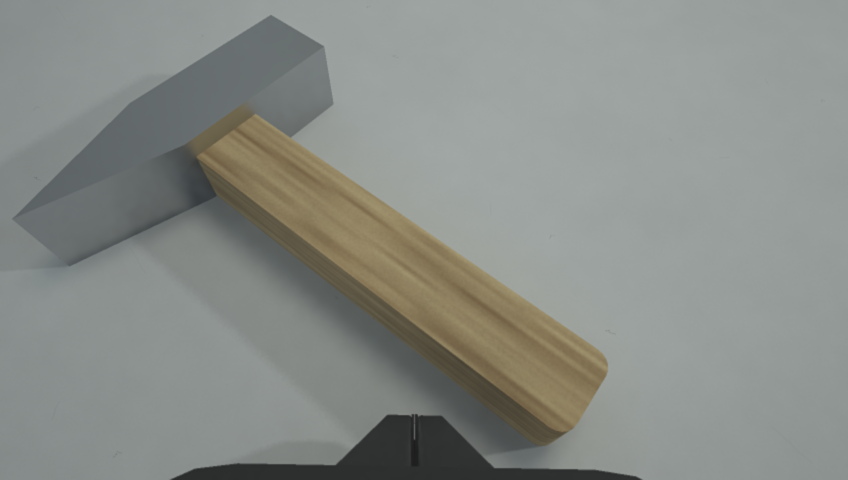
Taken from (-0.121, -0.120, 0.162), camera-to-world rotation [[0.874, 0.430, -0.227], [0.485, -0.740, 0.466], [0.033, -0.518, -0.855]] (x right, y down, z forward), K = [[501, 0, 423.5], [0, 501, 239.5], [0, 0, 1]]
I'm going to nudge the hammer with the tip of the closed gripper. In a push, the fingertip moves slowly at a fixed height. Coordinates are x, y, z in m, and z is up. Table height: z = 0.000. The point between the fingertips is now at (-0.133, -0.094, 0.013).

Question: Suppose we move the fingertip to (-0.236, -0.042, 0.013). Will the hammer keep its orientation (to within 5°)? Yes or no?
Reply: No

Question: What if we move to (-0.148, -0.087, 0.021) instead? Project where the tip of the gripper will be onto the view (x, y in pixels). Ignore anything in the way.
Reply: (380, 369)

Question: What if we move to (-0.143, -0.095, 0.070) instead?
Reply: (372, 342)
